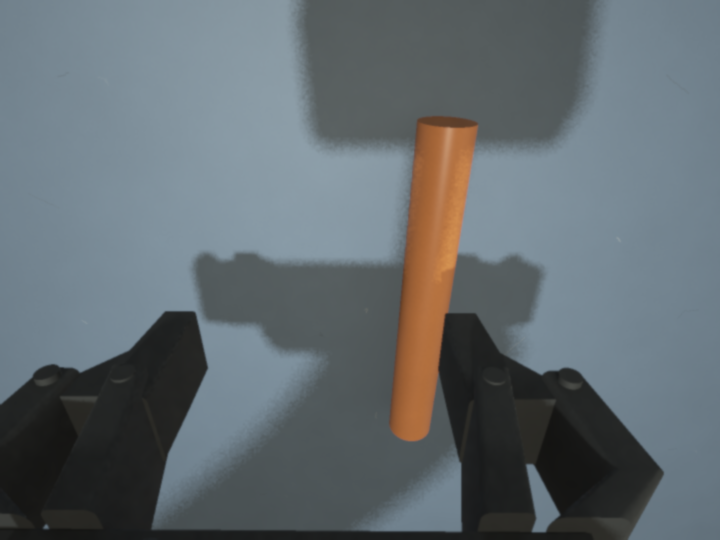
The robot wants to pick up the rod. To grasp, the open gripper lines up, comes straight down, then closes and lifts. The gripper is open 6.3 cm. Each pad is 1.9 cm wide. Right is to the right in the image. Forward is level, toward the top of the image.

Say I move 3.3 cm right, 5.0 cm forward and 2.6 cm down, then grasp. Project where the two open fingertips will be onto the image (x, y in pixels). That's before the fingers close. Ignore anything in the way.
[325, 124] and [568, 125]

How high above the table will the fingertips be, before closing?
2.0 cm

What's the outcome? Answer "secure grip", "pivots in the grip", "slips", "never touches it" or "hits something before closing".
never touches it

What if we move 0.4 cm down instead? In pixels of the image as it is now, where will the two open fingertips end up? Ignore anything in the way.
[206, 332] and [438, 334]

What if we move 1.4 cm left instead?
[150, 341] and [389, 343]
